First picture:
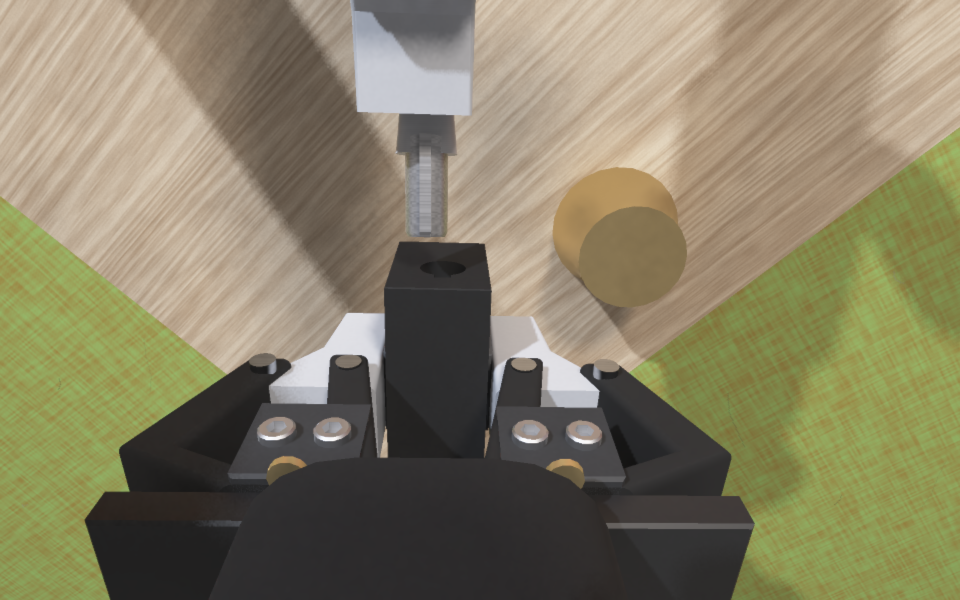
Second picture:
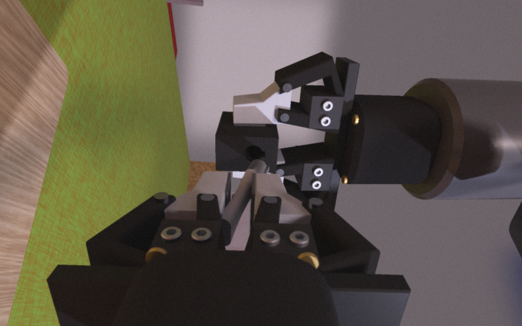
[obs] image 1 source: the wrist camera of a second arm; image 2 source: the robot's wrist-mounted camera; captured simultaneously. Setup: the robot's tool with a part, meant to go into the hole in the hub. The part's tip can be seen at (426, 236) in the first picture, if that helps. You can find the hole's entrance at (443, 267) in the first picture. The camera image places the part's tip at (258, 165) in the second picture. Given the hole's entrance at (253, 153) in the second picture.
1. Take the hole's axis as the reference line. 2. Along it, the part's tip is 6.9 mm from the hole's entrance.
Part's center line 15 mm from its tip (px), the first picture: (426, 153)
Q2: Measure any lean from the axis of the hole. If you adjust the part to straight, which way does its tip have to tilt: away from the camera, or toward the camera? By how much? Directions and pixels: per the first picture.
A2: Away from the camera, 14 degrees
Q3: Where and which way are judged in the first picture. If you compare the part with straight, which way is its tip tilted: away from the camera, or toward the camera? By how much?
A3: Toward the camera, 14 degrees
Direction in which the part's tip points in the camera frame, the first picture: [-0.01, 0.99, 0.12]
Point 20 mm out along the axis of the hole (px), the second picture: (253, 172)
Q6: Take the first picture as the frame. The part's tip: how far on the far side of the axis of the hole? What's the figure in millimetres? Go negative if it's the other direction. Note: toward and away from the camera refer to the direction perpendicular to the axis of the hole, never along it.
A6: -3
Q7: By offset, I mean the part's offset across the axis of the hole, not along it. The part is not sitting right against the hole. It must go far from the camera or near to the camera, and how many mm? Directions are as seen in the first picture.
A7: Far from the camera, by 3 mm.
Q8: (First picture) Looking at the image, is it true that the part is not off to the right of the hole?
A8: Yes
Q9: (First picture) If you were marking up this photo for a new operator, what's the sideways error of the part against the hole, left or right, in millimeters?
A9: Left, 3 mm
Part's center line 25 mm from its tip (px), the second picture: (244, 192)
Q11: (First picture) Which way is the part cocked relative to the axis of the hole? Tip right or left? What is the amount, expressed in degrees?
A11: 0°
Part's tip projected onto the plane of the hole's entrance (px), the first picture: (426, 272)
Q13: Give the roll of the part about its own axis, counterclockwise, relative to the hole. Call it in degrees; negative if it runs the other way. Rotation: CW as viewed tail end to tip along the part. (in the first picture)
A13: 0
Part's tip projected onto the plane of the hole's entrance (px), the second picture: (258, 159)
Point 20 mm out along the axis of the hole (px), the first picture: (444, 163)
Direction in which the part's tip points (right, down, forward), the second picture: [0.23, -0.42, 0.88]
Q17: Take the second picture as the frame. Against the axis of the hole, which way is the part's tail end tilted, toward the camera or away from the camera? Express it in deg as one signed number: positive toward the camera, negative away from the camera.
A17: 0
